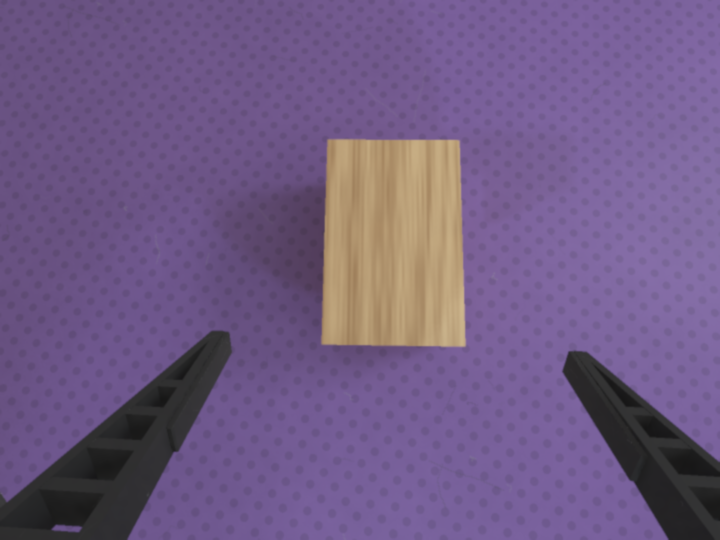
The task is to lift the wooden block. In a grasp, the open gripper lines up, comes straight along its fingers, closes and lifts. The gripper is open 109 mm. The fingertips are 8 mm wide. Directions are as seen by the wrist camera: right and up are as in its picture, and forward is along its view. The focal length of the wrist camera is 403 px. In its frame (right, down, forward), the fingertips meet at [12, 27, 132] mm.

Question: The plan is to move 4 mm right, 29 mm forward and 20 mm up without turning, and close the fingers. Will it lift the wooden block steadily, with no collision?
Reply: No.

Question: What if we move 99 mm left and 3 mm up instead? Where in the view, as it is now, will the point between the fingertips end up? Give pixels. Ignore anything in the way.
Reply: [92, 341]

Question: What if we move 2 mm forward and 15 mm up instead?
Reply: [396, 305]
